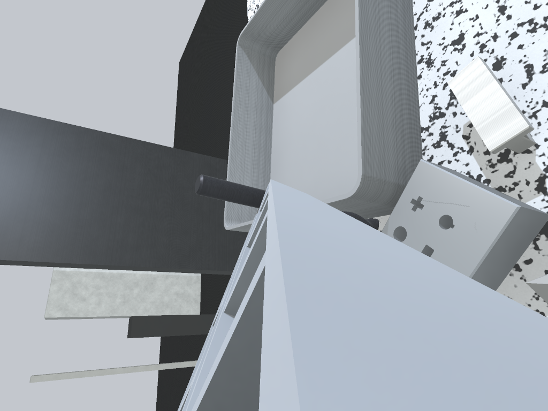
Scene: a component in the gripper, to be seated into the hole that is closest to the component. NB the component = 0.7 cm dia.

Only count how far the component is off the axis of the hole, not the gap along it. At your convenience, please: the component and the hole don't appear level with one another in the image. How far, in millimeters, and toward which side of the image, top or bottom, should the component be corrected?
Toward the bottom, 2 mm

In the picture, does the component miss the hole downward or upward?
It misses upward in the picture.

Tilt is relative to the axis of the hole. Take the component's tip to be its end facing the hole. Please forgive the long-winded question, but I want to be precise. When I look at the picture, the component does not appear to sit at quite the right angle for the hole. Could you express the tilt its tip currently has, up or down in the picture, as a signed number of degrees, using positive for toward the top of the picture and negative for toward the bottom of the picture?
-3°

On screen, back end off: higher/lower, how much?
Higher, 3°

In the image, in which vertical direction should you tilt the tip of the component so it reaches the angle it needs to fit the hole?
Up
